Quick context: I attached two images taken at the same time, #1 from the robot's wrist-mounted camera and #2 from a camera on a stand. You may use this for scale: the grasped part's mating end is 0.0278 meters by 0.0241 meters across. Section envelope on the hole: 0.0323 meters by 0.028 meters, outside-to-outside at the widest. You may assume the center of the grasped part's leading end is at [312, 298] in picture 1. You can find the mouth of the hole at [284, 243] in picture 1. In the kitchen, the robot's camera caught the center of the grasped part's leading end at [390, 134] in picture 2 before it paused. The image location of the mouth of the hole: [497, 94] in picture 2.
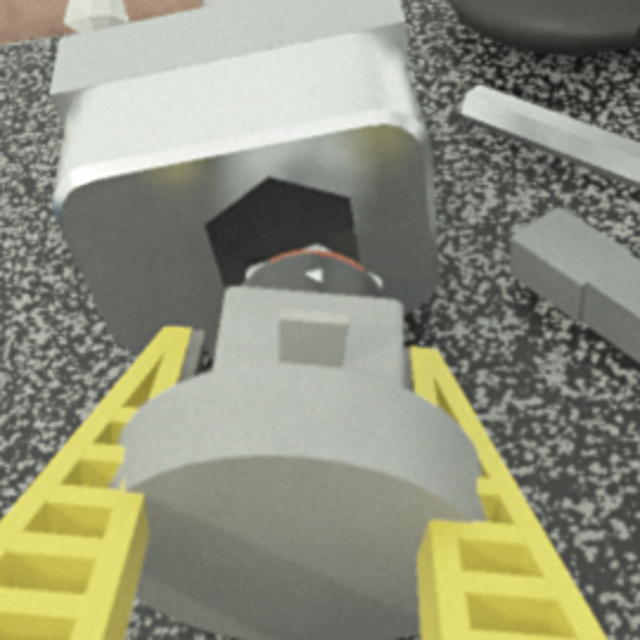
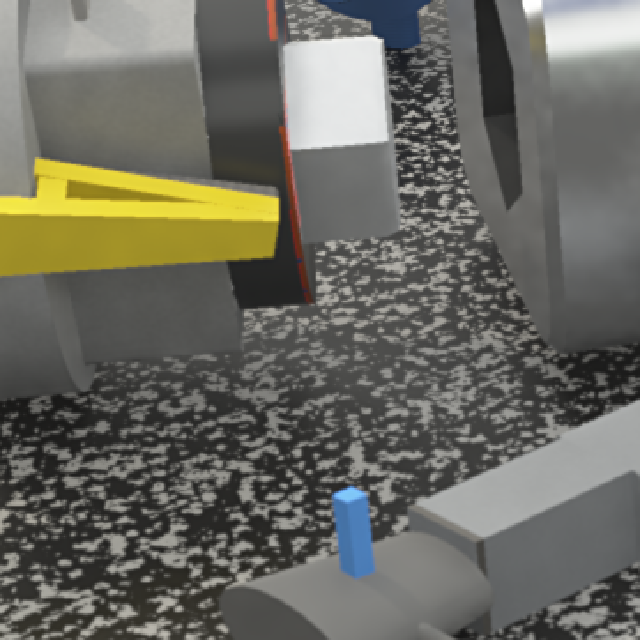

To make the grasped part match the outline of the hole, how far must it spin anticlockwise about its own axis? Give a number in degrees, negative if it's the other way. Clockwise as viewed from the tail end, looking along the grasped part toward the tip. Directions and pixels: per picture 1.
+12.9

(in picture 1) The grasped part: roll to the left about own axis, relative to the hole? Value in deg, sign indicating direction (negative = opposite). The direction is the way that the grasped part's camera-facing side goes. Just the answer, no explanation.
-12.9

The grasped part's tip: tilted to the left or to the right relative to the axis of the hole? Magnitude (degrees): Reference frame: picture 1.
8.2° right

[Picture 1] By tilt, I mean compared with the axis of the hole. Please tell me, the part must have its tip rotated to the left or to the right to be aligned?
To the left.

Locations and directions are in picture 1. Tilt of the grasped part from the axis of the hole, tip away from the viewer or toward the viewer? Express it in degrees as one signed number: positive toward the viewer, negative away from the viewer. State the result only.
+1.2

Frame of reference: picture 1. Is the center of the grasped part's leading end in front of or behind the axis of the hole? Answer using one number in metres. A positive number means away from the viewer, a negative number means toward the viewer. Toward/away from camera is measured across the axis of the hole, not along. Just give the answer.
+0.002
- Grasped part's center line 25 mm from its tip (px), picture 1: [304, 404]
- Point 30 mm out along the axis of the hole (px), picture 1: [295, 356]
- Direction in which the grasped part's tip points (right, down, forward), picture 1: [0.08, -0.78, 0.62]
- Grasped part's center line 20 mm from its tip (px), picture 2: [230, 147]
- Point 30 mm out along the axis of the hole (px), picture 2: [260, 123]
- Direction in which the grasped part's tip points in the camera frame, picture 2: [0.99, -0.09, 0.06]
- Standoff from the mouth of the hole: 0.014 m
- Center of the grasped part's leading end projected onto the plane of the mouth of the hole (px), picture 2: [504, 120]
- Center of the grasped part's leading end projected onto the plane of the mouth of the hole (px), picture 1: [306, 247]
